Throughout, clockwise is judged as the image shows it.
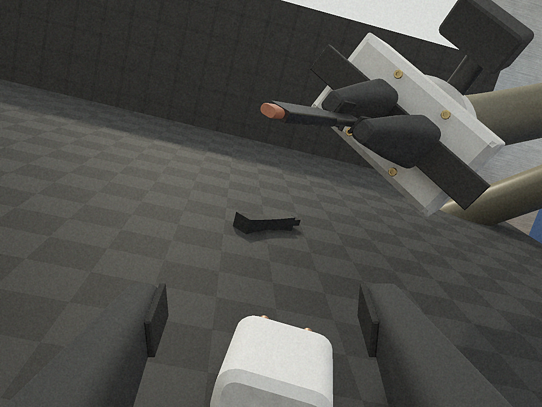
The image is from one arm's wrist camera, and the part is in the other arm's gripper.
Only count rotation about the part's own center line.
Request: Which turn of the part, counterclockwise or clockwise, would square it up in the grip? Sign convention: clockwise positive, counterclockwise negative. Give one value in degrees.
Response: 12
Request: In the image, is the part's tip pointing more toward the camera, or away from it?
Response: toward
